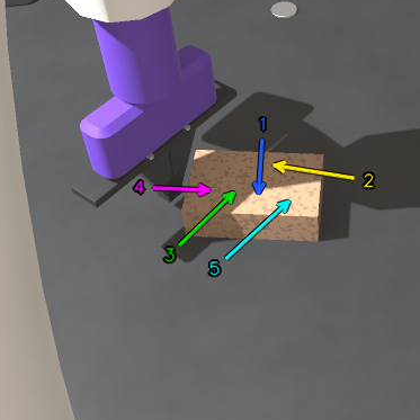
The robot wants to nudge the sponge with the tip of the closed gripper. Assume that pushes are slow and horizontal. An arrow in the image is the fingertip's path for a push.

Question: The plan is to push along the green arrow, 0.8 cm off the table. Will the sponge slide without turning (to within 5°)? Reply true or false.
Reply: false
